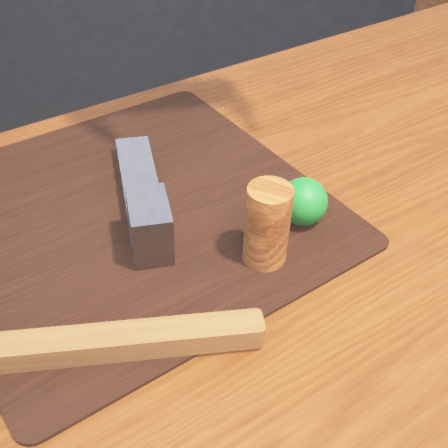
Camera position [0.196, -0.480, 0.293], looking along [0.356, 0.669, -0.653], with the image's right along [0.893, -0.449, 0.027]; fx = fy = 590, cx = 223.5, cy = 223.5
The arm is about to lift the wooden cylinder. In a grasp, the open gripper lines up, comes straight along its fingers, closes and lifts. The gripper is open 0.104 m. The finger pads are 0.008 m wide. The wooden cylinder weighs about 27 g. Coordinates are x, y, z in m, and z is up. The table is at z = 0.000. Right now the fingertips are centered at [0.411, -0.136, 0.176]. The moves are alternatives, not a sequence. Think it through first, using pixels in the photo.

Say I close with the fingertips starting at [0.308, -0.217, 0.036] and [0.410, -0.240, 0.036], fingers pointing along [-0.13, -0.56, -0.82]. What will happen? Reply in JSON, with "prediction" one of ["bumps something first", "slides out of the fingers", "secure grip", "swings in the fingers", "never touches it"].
Open fingertips: [185, 235] and [335, 214]
Their height above the table: 0.036 m
Way in: clear.
The fingers overlap it by 0.032 m from their tips.
Width at the pads: 0.030 m
Once gripped, the pads press on it head-on.
Weight: about 27 g
Center of mass: [267, 224]
The pads can hold that.
Answer: {"prediction": "secure grip"}

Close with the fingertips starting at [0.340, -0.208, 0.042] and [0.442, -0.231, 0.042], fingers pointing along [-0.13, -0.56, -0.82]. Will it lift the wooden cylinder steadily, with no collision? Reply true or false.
Open fingertips: [223, 207] and [365, 188]
Their height above the table: 0.042 m
Way in: clear.
The fingers overlap it by 0.014 m from their tips.
They only catch its edge, so the first finger pushes it aside.
Answer: false

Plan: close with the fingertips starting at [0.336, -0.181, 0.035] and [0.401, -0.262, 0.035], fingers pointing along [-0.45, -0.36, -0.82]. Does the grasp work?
Open fingertips: [200, 195] and [343, 238]
Their height above the table: 0.035 m
Way in: clear.
The fingers overlap it by 0.026 m from their tips.
Width at the pads: 0.030 m
Once gripped, the pads press on it head-on.
Weight: about 27 g
Center of mass: [267, 224]
The pads can hold that.
Answer: Yes.
